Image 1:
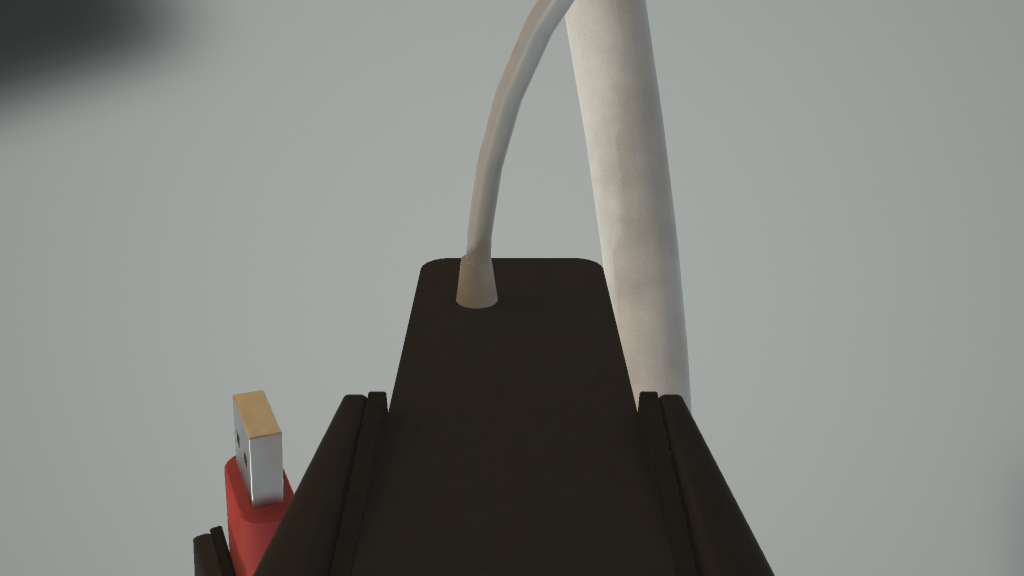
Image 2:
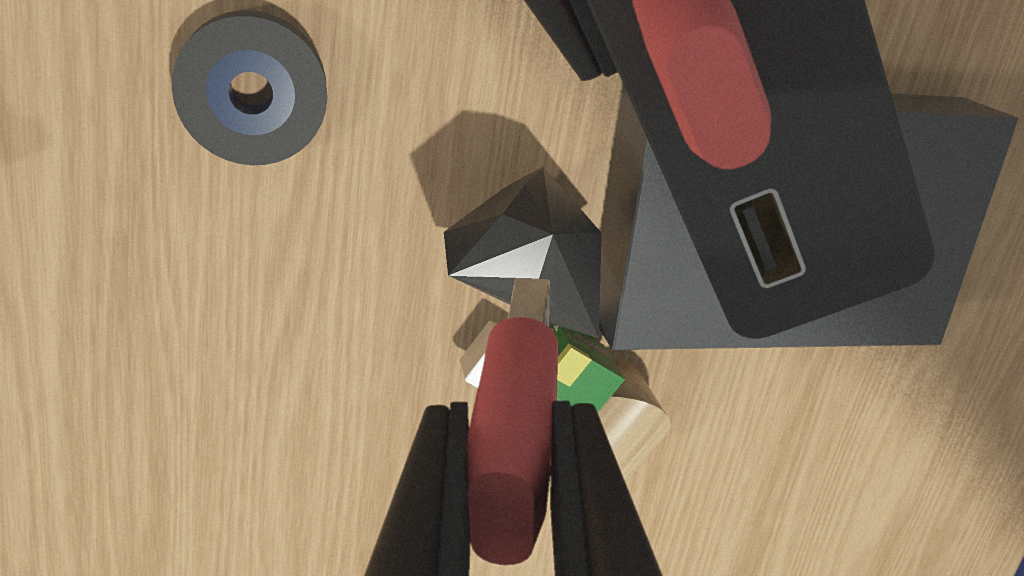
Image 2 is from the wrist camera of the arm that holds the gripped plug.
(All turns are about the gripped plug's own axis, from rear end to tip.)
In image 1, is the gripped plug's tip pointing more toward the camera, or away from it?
Toward
